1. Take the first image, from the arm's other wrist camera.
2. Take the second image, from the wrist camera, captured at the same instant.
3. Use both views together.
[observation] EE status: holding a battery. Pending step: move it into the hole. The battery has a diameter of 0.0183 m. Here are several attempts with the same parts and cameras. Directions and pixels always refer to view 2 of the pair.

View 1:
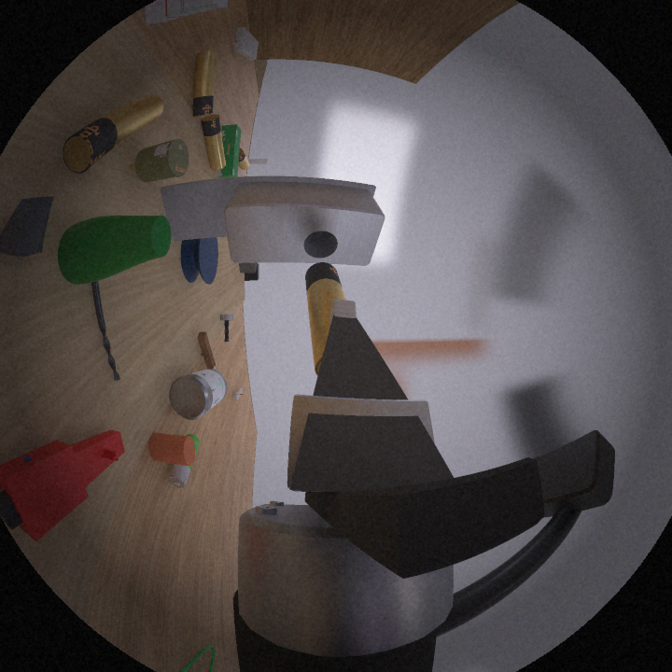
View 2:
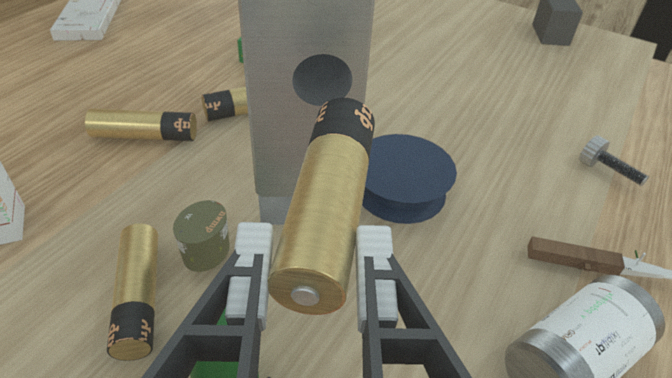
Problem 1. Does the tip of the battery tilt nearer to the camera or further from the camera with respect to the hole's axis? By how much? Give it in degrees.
1° further
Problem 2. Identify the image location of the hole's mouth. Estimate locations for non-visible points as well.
(322, 81)
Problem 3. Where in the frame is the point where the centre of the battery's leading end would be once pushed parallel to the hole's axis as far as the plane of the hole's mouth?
(340, 82)
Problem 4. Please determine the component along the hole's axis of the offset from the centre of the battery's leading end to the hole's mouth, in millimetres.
22.3

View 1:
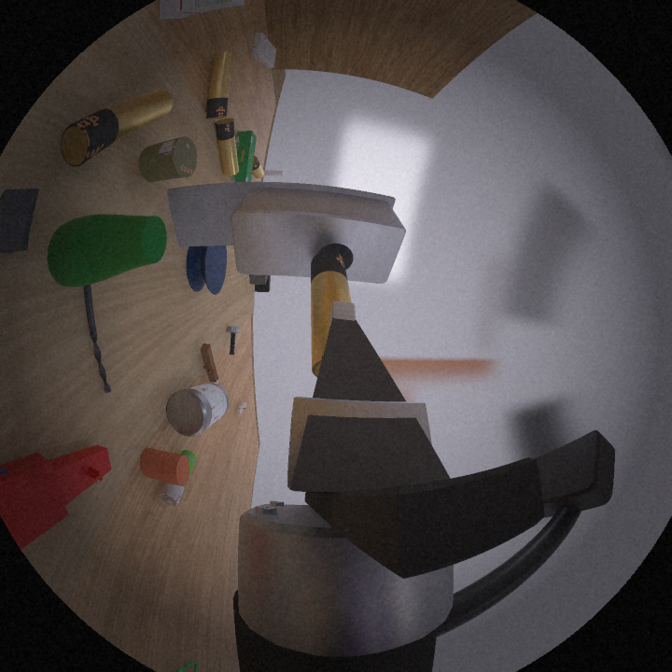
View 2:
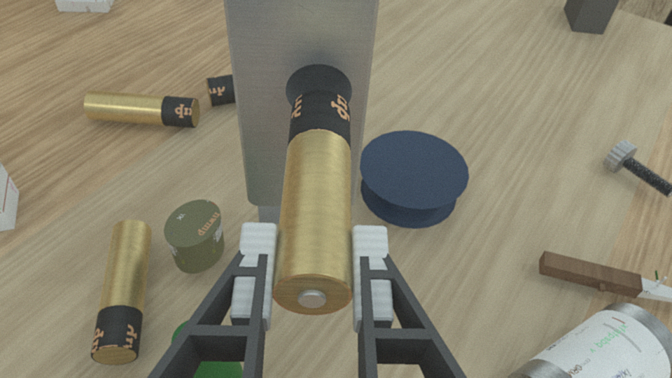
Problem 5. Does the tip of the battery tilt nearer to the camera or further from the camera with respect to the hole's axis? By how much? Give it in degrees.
1° further
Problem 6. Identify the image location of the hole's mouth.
(318, 92)
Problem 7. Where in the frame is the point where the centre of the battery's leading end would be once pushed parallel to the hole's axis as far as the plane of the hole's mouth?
(321, 102)
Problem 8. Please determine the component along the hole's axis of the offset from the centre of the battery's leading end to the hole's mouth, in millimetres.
5.0
